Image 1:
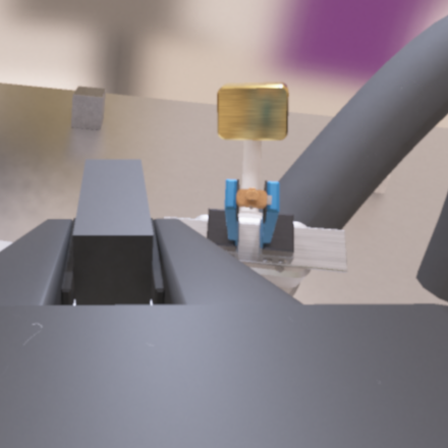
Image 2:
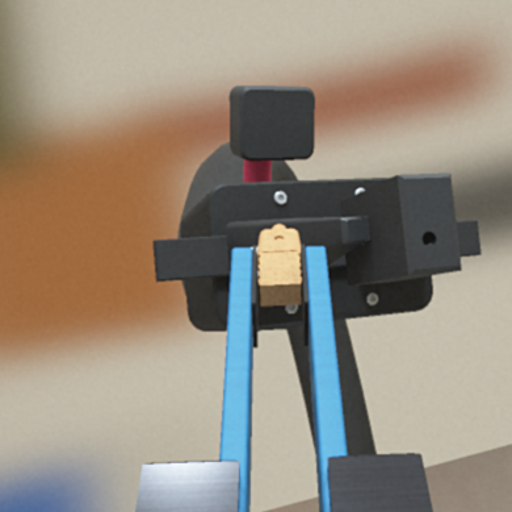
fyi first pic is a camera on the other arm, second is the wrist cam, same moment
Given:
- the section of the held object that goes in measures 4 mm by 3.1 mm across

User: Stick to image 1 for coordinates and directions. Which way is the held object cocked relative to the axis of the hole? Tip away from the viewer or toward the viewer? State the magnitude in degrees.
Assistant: toward, 33°
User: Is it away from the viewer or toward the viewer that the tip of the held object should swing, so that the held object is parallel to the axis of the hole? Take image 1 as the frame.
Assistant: away
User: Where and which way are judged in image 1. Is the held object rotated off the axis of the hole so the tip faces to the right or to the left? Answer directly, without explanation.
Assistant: left
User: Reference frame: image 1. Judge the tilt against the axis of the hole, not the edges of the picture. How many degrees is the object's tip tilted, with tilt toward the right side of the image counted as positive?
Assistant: -6°
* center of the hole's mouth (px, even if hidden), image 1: (117, 211)
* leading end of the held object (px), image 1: (252, 196)
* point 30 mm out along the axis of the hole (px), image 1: (117, 174)
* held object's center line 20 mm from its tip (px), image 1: (251, 199)
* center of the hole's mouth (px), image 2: (429, 239)
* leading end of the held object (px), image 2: (279, 231)
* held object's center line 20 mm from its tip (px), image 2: (279, 263)
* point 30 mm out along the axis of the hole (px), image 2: (489, 223)
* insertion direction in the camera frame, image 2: [-0.34, 0.10, 0.93]
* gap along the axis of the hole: 1.6 mm
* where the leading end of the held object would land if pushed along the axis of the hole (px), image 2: (277, 232)
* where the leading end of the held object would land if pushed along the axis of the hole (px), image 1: (253, 198)
